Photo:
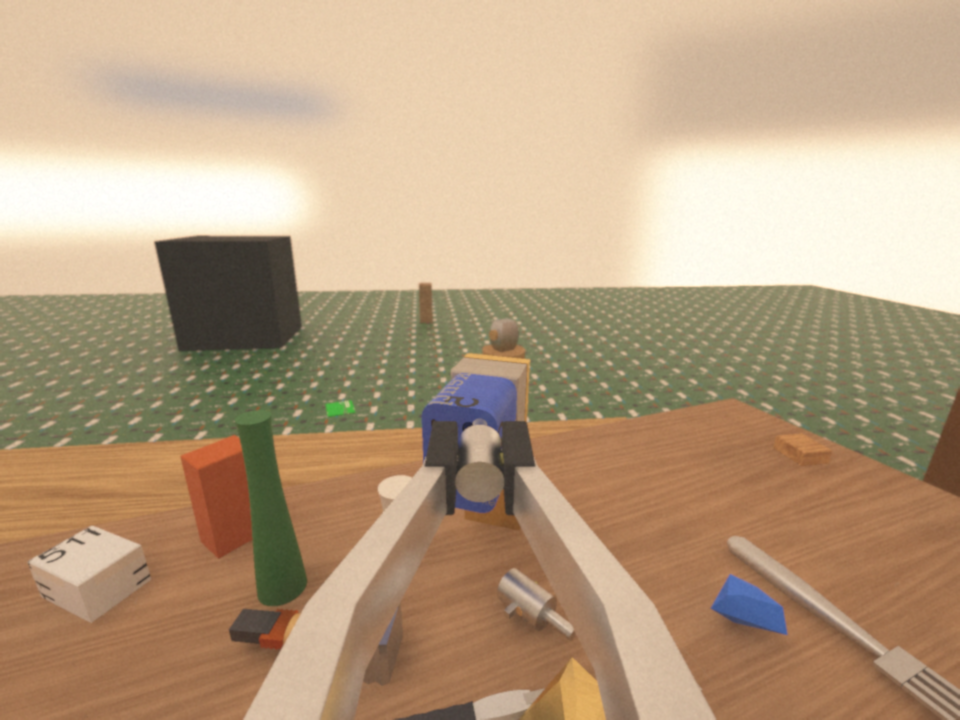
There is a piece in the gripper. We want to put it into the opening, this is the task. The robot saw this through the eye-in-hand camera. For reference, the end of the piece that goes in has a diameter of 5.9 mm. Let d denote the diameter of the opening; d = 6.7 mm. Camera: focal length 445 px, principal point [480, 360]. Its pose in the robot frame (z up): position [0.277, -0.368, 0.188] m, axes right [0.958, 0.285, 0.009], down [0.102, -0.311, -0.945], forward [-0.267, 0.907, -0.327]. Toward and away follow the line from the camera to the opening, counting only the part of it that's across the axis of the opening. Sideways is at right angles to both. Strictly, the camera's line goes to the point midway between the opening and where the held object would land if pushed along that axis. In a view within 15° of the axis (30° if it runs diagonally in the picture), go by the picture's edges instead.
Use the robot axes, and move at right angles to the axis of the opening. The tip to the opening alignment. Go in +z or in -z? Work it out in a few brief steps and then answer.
Move right ≈ -2.6 mm, along [0.87, 0.00, -0.49]
Move away from the camera ≈ 5.3 mm, along [-0.49, 0.00, -0.87]
z: -2.6 × -0.49 + 5.3 × -0.87 = -3.3 mm
Final answer: -z
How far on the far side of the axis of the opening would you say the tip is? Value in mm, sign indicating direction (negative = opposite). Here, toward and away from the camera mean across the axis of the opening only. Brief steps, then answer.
Tip at [479, 424], opening at [469, 428]
Gap along the axis ≈ 0.9 mm
Pushed straight in, it lands at [480, 423]
Its miss has a component of 10.6 px towards the camera
Scale that way ≈ 2.03 px/mm
Offset = 10.6 / 2.03 = 5.2 mm
Final answer: -5.2
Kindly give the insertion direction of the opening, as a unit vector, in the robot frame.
[0.00, 1.00, 0.00]
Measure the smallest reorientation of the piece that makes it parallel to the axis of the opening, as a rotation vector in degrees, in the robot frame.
[-2, 0, -17]
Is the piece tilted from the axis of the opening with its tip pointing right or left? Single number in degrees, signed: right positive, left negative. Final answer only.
-16
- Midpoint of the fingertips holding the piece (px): [480, 444]
